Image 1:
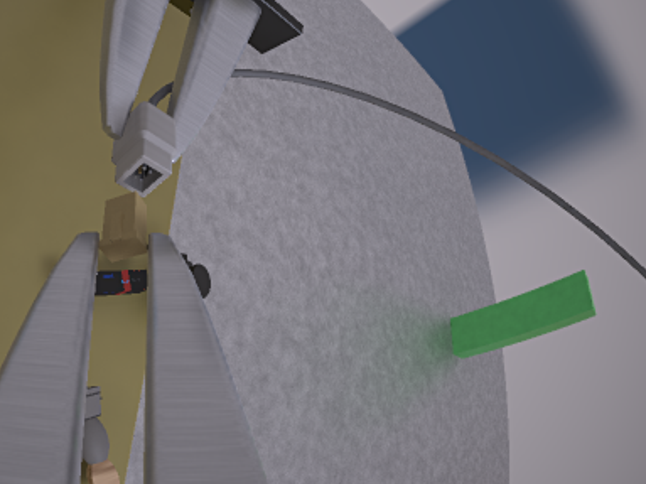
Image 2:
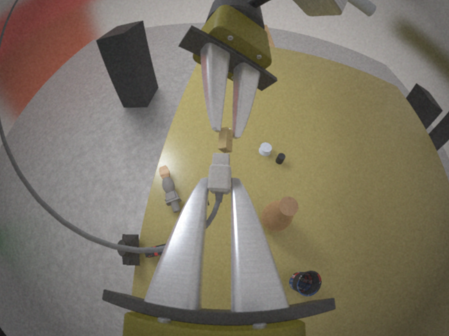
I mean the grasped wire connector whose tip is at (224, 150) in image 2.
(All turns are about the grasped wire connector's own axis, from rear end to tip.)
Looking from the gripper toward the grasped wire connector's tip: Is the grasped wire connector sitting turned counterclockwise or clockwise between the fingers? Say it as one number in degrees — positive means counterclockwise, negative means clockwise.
26
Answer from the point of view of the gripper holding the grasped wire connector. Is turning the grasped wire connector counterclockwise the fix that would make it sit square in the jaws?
no
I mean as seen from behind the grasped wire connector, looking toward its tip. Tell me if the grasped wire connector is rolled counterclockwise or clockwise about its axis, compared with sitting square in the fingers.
counterclockwise
